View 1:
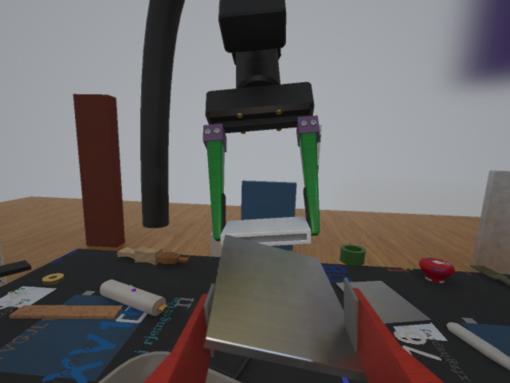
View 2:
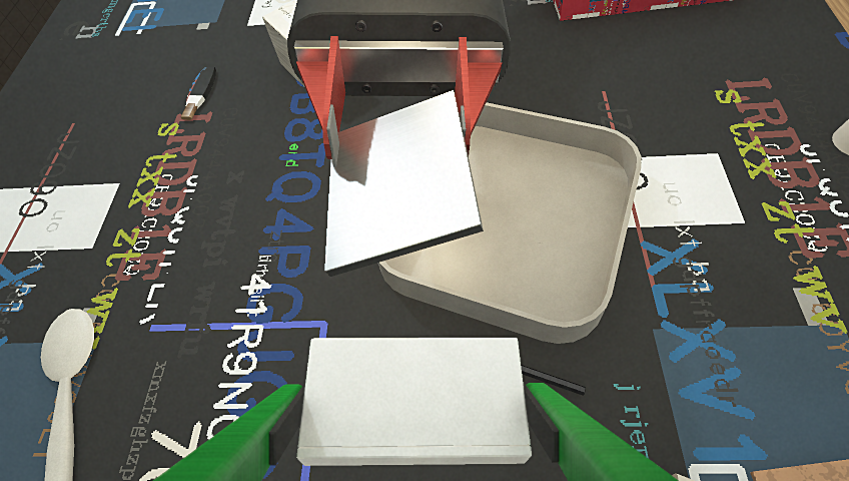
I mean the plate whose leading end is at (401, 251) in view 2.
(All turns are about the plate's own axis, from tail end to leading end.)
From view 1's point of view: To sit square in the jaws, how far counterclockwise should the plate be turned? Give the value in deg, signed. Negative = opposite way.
21
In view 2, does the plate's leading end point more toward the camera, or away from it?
Toward
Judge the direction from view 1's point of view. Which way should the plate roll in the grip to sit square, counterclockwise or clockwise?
Counterclockwise
